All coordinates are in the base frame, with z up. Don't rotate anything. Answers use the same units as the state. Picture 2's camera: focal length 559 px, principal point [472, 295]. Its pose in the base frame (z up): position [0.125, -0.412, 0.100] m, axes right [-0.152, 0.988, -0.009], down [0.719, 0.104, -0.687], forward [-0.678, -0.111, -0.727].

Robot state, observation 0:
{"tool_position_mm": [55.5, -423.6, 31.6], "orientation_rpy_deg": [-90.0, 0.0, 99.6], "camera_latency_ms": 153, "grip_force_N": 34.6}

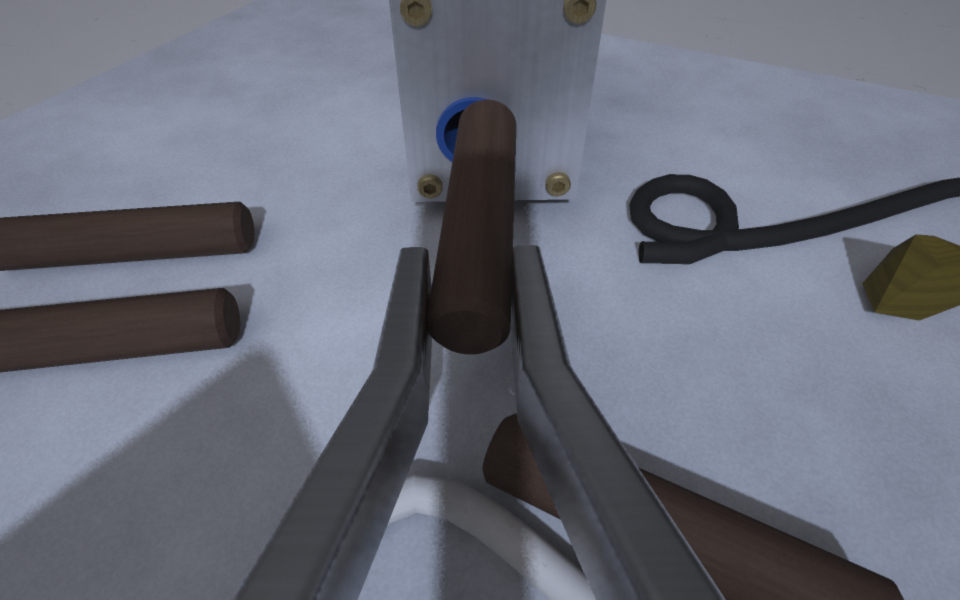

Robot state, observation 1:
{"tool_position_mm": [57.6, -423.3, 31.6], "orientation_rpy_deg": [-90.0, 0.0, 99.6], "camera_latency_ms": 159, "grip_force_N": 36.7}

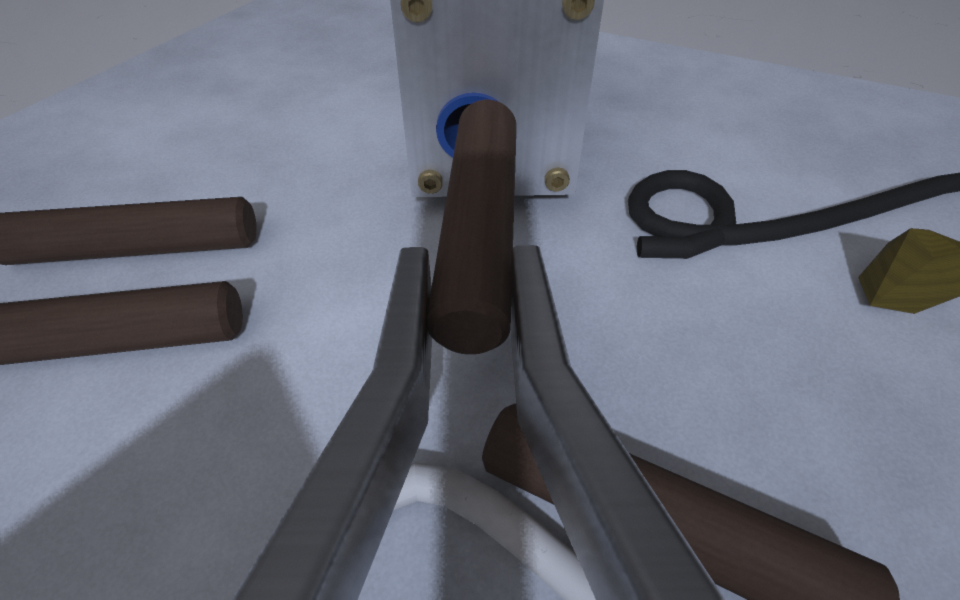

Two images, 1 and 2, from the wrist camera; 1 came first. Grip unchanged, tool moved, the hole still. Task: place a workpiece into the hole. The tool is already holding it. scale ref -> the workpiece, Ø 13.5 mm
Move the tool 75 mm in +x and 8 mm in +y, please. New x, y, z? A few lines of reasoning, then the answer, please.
Now at [57.6, -423.3, 31.6]
Move by [75.0, 8.0, 0.0]
x: 57.6 + 75.0 = 132.6
y: -423.3 + 8.0 = -415.3
z: 31.6 + 0.0 = 31.6
Final answer: [132.6, -415.3, 31.6]

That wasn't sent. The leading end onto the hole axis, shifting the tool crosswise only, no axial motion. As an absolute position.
[58.2, -426.6, 27.6]

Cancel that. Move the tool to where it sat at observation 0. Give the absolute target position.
[55.5, -423.6, 31.6]
